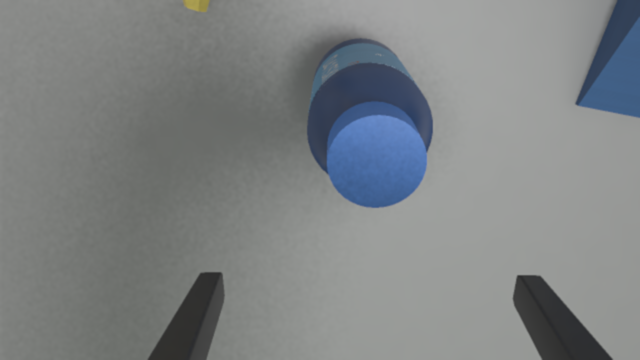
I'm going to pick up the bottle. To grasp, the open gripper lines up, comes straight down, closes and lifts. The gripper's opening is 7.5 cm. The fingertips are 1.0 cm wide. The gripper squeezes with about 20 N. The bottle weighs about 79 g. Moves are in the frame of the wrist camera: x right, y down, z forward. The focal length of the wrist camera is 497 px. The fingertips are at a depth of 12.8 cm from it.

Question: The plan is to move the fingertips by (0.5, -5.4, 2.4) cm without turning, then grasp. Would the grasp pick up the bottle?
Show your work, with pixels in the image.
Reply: Open fingertips: (255, 94) and (499, 94)
Their height above the table: 7.4 cm
Way in: clear.
The fingers overlap it by 2.1 cm from their tips.
They meet a corner or a slope.
That's too steep for friction to hold.
Answer: No
